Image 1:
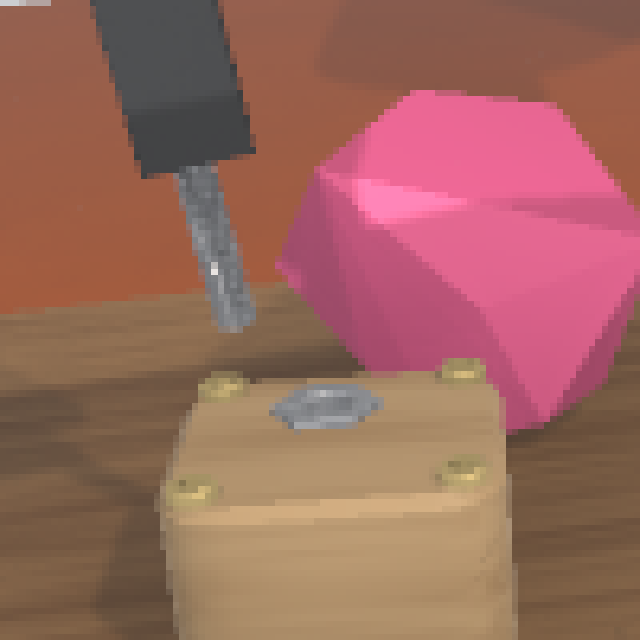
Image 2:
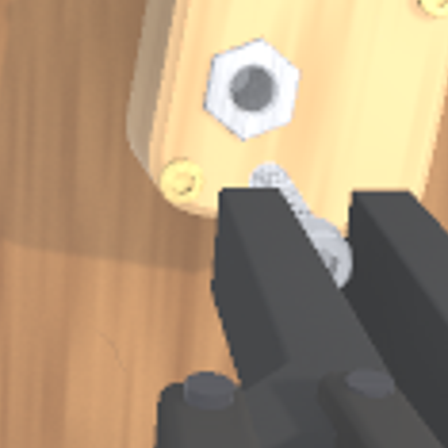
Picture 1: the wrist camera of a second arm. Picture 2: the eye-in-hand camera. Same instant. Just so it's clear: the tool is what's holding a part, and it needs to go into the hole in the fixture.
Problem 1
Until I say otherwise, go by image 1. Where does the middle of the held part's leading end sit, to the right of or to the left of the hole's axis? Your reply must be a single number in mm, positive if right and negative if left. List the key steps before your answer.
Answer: Tip at x=236, y=322, hole at x=326, y=401
Gap along the axis ≈ 13.5 mm
Pushed straight in, it lands at x=248, y=410
Its miss has a component of 78.0 px left
Scale that way ≈ 7.05 px/mm
Offset = 78.0 / 7.05 = 11.1 mm
=> -11.1
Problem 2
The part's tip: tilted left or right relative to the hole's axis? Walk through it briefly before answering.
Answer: Tip at x=236, y=322
20 mm back along its center line: x=199, y=187
If it were straight, that would be at x=218, y=184
The difference has a component of 19.6 px left
At about 7.49 px/mm, that's 19.6 / 7.49 = 2.6 mm
Its back end leans asin(2.6 / 20) = 7° that way, so its tip points right
=> right
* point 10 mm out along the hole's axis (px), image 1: x=318, y=337
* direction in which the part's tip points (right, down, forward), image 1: [0.18, 0.89, 0.43]
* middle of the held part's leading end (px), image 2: x=268, y=180
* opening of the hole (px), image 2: x=253, y=90
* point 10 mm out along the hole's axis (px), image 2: x=268, y=101
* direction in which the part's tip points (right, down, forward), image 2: [0.01, -0.37, 0.93]
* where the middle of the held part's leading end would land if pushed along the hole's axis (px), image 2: x=248, y=161
